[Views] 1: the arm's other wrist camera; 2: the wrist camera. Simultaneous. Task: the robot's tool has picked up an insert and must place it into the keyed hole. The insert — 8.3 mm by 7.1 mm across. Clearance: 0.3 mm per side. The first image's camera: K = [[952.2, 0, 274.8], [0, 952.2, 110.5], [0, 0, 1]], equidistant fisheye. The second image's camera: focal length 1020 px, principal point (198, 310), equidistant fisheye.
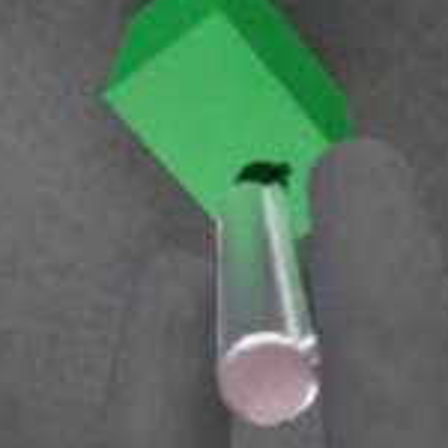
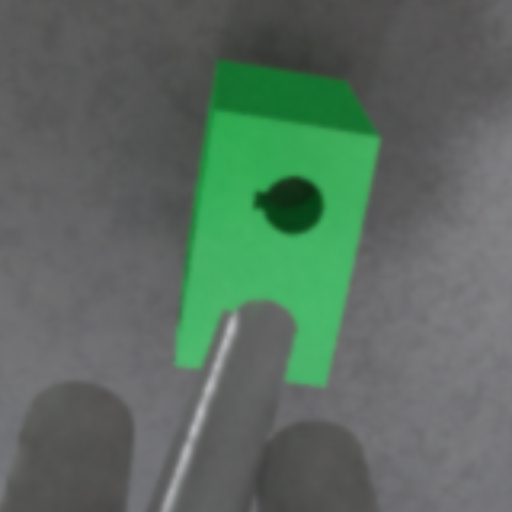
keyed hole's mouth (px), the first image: (261, 184)
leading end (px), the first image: (248, 210)
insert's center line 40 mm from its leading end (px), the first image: (263, 339)
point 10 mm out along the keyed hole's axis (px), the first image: (262, 219)
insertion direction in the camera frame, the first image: [-0.03, -0.39, 0.92]
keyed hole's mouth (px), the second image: (293, 205)
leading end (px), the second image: (264, 325)
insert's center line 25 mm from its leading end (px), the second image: (216, 479)
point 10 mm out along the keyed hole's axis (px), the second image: (299, 232)
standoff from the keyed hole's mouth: 21 mm
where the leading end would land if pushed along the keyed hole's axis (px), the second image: (258, 255)
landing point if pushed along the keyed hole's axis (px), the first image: (248, 136)

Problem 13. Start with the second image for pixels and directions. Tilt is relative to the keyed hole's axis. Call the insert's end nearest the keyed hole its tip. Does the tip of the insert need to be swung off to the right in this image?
No.

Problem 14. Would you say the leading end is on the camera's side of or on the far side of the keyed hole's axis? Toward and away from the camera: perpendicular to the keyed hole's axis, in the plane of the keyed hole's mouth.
far side

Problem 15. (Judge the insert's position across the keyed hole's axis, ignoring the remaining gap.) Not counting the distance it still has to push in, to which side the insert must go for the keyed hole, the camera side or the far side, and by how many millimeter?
To the camera side, 6 mm.

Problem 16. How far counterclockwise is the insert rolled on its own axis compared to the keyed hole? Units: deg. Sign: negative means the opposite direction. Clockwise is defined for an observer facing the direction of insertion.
-2

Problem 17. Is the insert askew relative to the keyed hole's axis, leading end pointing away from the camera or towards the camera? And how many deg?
towards, 7 degrees

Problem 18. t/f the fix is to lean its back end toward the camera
true
